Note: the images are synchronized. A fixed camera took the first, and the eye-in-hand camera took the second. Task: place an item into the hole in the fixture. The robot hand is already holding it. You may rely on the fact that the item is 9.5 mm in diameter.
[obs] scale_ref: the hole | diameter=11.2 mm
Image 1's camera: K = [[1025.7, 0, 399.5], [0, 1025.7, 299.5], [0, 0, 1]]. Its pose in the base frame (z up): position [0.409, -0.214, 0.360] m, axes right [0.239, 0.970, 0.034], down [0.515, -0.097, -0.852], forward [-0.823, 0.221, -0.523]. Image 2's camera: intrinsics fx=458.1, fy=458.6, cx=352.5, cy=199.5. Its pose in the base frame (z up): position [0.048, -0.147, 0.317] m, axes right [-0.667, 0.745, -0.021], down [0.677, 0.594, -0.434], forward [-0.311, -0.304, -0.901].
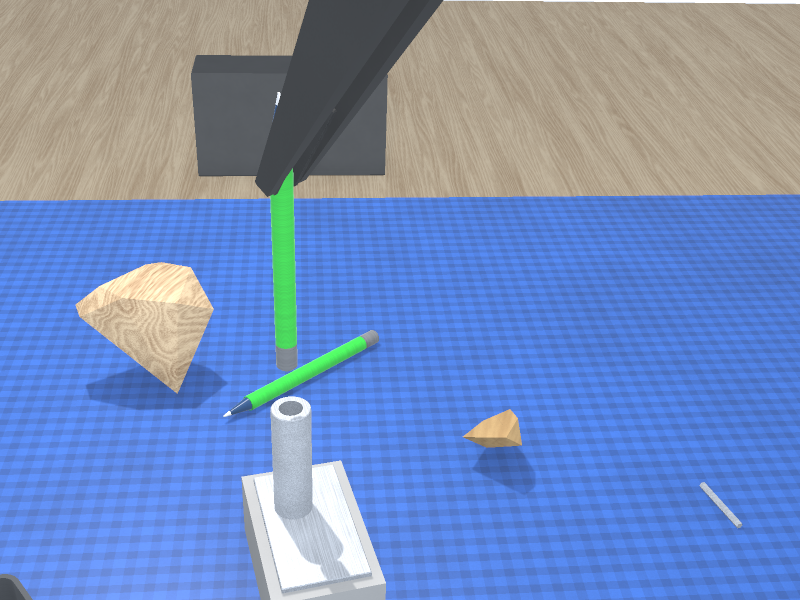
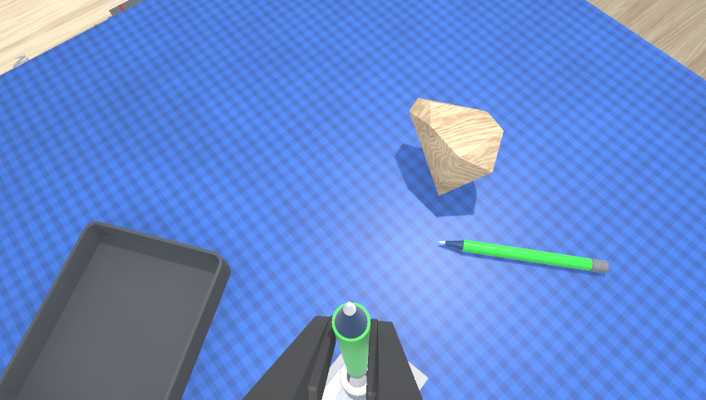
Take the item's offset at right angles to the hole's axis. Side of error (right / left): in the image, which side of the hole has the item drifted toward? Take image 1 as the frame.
Left
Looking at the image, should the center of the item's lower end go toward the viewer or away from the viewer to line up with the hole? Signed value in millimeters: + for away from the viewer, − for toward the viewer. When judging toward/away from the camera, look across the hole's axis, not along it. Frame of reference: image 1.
-1.0
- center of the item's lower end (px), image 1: (286, 366)
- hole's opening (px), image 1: (290, 408)
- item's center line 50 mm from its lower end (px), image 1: (284, 269)
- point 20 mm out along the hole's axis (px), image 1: (289, 372)
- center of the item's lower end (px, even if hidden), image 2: (357, 368)
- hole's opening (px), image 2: (357, 376)
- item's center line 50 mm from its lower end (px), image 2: (355, 353)
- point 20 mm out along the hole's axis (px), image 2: (357, 372)
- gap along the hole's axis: 22.8 mm
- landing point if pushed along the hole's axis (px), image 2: (357, 372)
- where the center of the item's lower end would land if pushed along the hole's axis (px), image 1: (288, 406)
